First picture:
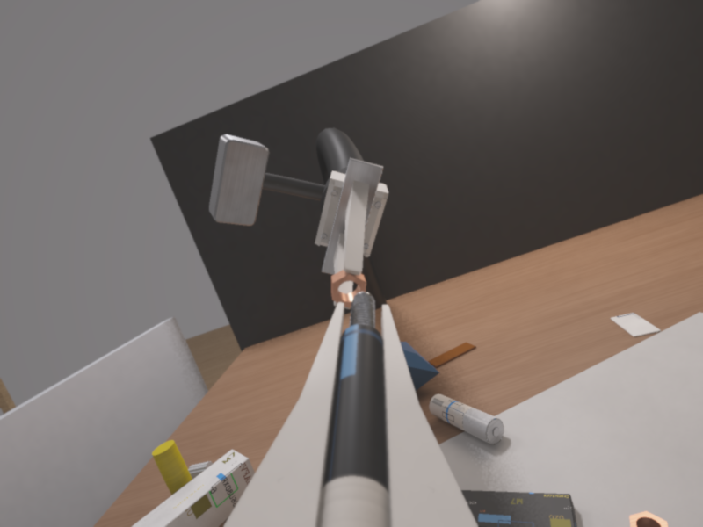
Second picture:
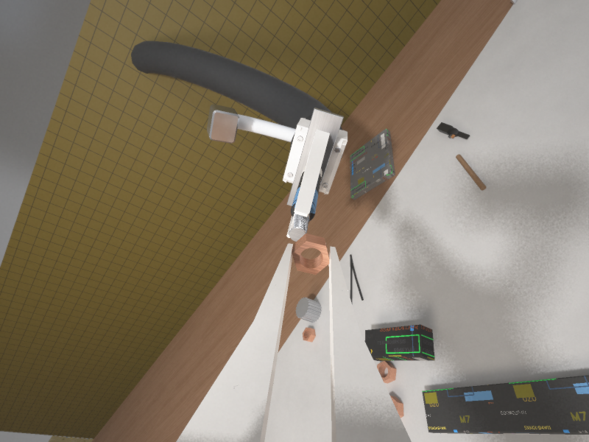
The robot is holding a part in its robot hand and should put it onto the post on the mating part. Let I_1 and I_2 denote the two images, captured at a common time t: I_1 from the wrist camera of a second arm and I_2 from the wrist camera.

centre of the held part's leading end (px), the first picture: (349, 291)
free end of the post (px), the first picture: (363, 301)
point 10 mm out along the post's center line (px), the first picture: (363, 289)
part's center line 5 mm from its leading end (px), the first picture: (348, 287)
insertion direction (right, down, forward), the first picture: [-0.05, 0.46, -0.89]
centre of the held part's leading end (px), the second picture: (310, 249)
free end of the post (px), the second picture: (297, 235)
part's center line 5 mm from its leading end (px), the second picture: (310, 254)
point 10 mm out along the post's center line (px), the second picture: (294, 245)
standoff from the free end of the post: 19.2 mm
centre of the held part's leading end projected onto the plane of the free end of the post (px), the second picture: (313, 228)
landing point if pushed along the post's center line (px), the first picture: (346, 314)
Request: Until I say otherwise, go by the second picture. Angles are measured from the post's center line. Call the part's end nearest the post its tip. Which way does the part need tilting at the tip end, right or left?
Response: Right
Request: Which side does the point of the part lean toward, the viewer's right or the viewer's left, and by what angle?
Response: The viewer's left, 6°
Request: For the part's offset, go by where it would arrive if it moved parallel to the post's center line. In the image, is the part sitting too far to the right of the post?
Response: Yes
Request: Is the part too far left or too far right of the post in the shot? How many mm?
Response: Right, 8.1 mm
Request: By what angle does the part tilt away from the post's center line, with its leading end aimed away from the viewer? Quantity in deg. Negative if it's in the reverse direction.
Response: +9
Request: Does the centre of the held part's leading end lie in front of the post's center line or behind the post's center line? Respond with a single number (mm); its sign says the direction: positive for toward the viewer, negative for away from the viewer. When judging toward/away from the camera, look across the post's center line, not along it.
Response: +6.1
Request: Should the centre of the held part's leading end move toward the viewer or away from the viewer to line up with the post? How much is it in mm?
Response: away, 6.1 mm
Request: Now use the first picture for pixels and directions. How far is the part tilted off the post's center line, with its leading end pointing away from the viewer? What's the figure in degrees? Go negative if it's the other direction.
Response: -6
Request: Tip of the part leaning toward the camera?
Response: Yes
